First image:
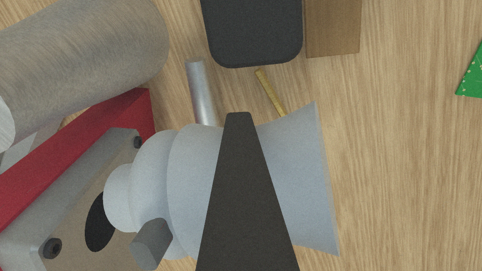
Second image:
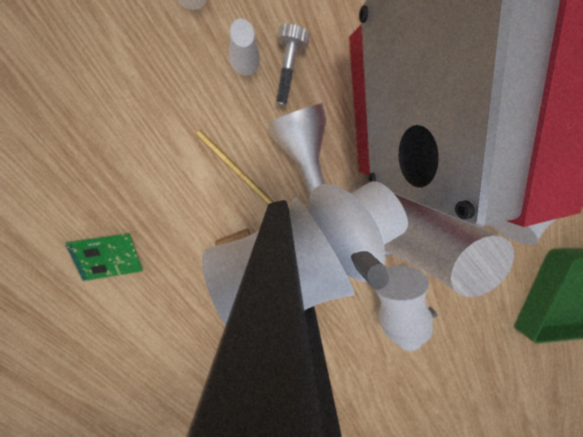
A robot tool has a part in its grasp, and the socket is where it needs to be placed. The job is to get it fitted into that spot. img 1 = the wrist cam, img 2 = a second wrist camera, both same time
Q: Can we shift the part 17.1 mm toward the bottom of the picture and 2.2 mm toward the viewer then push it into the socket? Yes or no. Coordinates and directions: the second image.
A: No. That move goes the wrong way. Tilt the part's back end 18° toward the top of the picture and 2° toward the viewer, pivoting on its tip. Move the part 17.1 mm toward the top of the picture and 2.2 mm toward the viewer. Then slide it straight in.
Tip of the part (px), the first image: x=126, y=197
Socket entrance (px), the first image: x=103, y=219
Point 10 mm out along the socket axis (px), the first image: x=127, y=222
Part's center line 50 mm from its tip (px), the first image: x=258, y=182
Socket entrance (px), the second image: x=416, y=157
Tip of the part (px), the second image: x=387, y=206
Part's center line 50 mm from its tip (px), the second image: x=282, y=268
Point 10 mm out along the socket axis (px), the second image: x=392, y=162
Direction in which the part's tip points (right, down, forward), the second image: [0.86, -0.50, 0.03]
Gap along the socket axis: 14.6 mm
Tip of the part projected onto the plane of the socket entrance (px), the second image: x=420, y=199
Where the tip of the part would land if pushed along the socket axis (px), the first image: x=89, y=193

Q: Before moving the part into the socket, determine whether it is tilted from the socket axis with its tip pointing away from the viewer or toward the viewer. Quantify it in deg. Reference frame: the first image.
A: Away, 15°

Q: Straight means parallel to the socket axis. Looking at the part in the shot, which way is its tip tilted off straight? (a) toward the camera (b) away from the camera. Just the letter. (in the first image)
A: b
